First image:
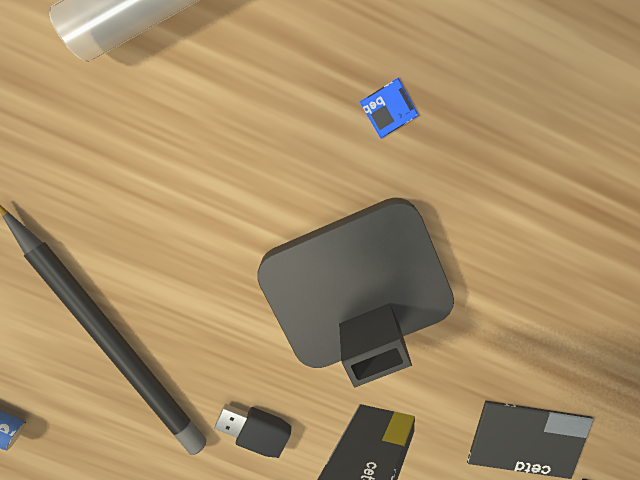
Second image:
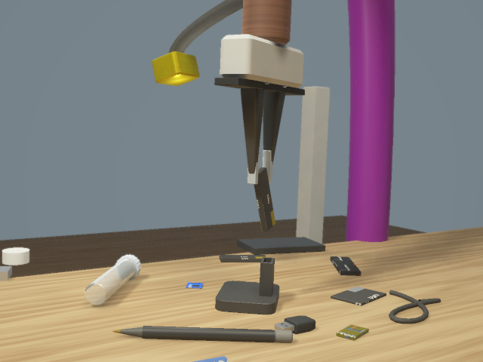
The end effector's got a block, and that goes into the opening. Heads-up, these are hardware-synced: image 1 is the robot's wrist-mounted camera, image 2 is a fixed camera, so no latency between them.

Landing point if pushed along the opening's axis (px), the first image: (376, 363)
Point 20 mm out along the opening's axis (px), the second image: (268, 239)
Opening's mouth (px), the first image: (377, 364)
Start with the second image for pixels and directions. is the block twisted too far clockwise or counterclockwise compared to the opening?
clockwise
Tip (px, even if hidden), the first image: (386, 417)
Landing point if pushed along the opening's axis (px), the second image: (267, 260)
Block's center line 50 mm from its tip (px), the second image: (260, 180)
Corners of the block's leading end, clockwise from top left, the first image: (361, 404), (413, 415), (412, 430), (361, 418)
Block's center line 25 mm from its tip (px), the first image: (362, 470)
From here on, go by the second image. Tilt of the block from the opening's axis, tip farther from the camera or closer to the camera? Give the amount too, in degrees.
Farther, 19 degrees
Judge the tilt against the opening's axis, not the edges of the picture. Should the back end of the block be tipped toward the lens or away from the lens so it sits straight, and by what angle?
Away from the lens, 19°
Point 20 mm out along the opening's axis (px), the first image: (382, 395)
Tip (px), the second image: (268, 227)
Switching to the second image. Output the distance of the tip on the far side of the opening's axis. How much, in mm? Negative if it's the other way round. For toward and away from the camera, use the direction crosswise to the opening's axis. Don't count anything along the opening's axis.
0
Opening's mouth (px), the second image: (267, 260)
